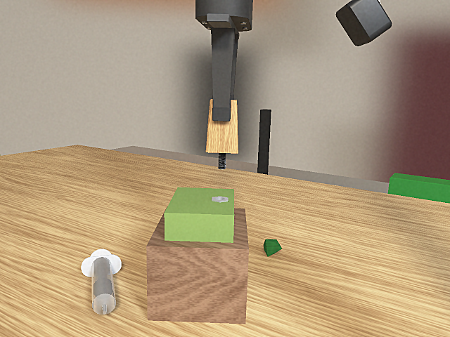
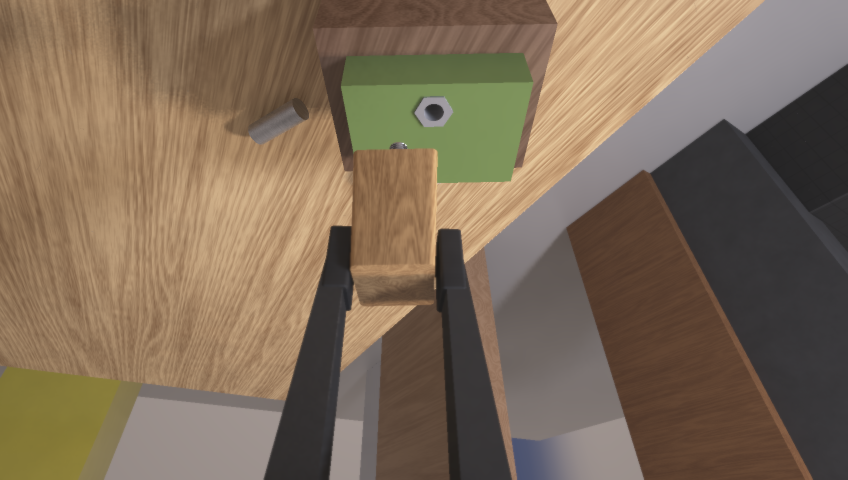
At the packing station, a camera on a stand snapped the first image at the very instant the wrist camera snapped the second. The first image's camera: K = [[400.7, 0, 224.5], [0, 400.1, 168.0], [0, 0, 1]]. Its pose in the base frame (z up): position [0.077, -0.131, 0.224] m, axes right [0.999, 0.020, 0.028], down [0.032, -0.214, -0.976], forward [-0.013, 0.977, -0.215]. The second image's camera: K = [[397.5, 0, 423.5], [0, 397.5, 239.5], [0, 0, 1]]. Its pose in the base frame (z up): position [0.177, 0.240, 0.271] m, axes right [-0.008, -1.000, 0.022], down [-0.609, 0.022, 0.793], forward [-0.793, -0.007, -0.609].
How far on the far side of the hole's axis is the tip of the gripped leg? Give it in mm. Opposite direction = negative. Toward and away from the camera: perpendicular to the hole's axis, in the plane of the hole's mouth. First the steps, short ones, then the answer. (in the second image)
The second image: tip at (398,149), hole at (433,112)
The first image: tip at (221,168), hole at (219,198)
Let g be the gap along the axis, d the offset away from the second image's camera, and s the offset to the right in the second image
s ≈ -15.6 mm
In the second image it looks 13.3 mm out along the axis: 0.57 g + 0.82 d + 0.06 s = 13.3
In the first image it looks 29.1 mm out along the axis: 0.96 g + 0.01 d - 0.29 s = 29.1
Solving: g = 25.6 mm, d = -0.4 mm
=> -0.4
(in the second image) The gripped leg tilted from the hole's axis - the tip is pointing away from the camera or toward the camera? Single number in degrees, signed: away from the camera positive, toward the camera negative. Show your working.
Tip at (398,149)
50 mm back along its center line: (396,245)
If it were straight, that would be at (396,245)
The difference has a component of 0.0 px away from the camera
At about 1.78 px/mm, that's 0.0 / 1.78 = 0.0 mm
Its tail end leans asin(0.0 / 50) = 0° that way
=> 0
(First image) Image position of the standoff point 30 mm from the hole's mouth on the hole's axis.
(220,167)
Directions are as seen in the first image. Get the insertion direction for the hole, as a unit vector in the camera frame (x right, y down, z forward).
[-0.03, 0.98, 0.21]
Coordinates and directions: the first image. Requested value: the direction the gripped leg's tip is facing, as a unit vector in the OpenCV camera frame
[-0.03, 0.98, 0.21]
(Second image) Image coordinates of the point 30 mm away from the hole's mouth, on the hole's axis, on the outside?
(436,156)
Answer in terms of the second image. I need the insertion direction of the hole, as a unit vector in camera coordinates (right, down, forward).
[-0.02, -0.79, 0.61]
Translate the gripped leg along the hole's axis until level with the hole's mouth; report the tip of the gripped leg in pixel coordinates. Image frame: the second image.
(399,112)
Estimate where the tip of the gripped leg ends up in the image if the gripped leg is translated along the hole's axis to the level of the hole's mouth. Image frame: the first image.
(221,194)
